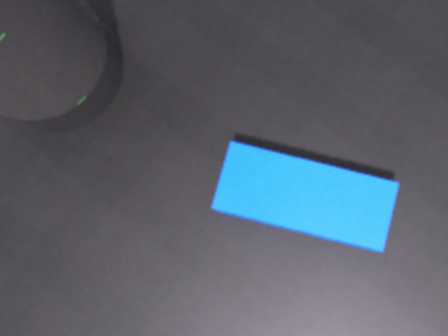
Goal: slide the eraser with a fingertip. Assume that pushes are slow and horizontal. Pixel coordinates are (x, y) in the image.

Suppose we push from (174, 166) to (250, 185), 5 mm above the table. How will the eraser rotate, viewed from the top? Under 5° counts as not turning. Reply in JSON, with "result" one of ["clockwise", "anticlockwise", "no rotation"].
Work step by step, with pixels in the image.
In the image, it goes mostly right.
The center of mass is at (306, 197).
The push's line passes through the center of mass.
Pushing right, through the center of mass, slides it with almost no turn.
Answer: {"result": "no rotation"}
